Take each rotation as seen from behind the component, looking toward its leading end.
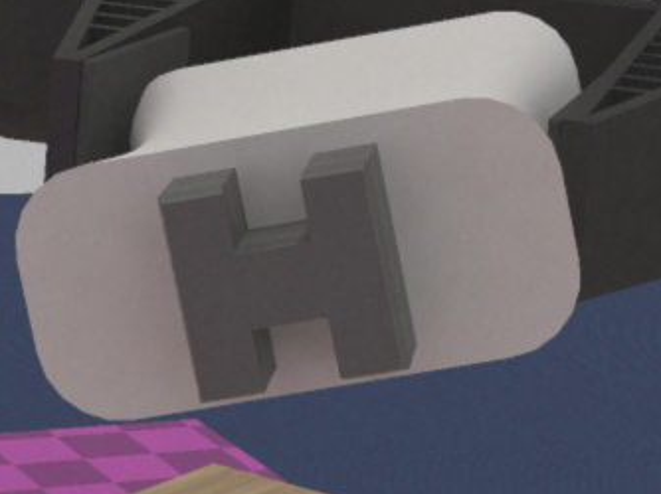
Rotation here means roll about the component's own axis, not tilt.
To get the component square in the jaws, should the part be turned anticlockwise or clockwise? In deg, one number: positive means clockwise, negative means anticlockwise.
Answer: -16
